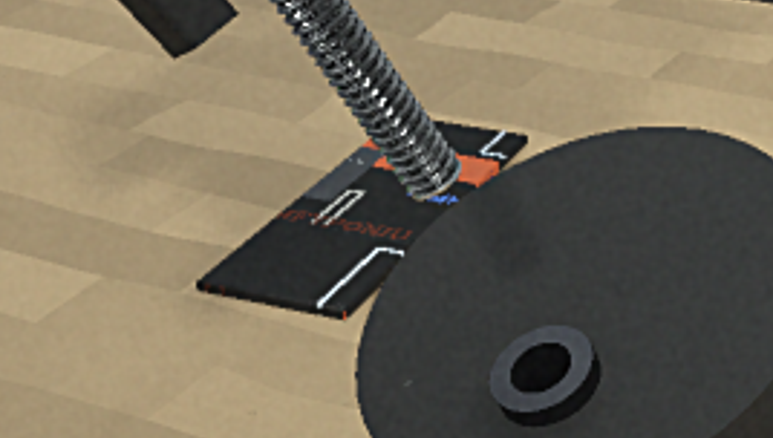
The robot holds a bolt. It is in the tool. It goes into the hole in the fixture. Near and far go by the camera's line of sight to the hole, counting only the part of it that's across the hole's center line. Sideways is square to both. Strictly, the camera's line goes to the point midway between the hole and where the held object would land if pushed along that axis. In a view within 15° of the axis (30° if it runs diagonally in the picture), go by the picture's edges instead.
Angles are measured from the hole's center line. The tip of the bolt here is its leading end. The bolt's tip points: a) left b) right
b

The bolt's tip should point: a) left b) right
a

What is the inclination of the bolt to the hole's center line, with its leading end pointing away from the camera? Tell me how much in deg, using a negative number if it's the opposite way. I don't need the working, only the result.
-10.4

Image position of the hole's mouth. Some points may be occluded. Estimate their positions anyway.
(540, 367)

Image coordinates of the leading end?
(437, 180)

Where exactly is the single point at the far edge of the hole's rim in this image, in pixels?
(529, 348)

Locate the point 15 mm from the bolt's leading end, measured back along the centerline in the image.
(374, 92)

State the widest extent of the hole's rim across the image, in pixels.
66

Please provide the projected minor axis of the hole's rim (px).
45

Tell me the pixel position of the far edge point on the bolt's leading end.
(431, 169)

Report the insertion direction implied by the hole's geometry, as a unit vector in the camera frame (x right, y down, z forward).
[0.37, 0.64, 0.68]

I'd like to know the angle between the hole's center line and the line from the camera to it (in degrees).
46.5

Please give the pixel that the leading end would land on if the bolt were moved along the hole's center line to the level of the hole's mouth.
(547, 369)
